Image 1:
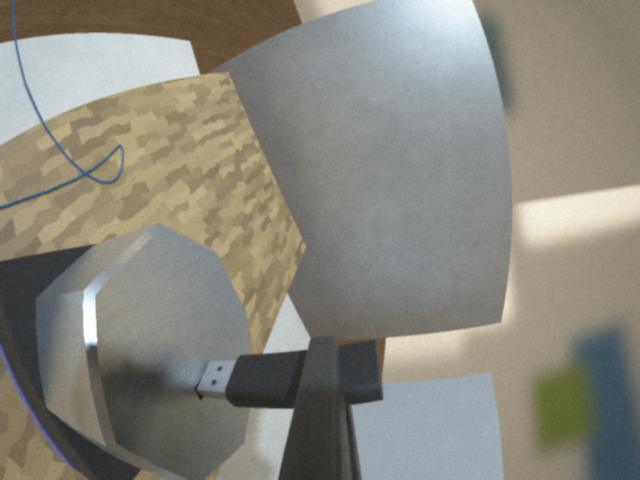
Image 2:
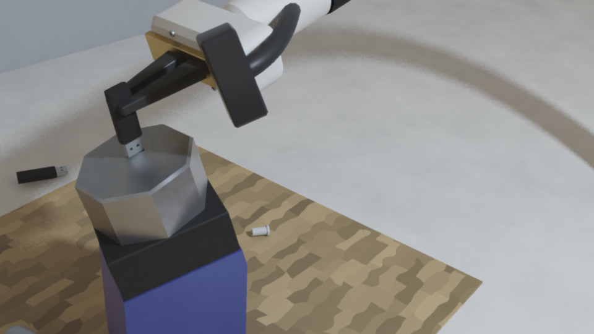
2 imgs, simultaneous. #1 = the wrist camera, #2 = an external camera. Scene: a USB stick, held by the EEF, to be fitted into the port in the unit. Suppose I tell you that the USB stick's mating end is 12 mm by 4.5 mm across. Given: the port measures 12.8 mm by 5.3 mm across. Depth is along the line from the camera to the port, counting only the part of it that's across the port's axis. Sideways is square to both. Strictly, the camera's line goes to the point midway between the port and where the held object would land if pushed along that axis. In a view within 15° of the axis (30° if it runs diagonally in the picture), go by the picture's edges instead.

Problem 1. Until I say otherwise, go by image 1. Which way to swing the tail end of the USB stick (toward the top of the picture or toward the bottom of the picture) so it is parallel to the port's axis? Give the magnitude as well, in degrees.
0°

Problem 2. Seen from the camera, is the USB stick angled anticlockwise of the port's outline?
Yes

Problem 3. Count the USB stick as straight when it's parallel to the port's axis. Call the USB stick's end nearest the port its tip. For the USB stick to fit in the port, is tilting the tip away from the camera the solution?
No

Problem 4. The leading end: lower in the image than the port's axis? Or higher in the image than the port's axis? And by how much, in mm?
Higher, 1.3 mm

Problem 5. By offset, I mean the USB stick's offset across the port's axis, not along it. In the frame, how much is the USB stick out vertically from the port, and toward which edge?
1.3 mm, toward the top edge
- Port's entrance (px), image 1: (206, 383)
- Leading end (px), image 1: (206, 379)
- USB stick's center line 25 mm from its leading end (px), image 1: (277, 379)
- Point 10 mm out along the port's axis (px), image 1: (233, 384)
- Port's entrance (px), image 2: (134, 152)
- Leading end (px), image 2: (134, 152)
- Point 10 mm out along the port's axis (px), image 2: (130, 140)
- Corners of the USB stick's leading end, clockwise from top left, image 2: (125, 155), (140, 147), (143, 149), (129, 157)
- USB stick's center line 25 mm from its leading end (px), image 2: (126, 122)
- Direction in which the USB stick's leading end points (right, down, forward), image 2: [0.10, 0.77, 0.62]
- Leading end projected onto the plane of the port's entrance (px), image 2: (134, 153)
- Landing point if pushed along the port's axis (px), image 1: (205, 379)

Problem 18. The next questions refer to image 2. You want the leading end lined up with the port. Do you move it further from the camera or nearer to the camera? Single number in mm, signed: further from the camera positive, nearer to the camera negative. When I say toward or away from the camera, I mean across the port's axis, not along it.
+1.4

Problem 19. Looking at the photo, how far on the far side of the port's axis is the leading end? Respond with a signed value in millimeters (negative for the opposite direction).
-1.4

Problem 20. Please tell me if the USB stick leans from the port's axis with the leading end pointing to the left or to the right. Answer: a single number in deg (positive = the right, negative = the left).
-5
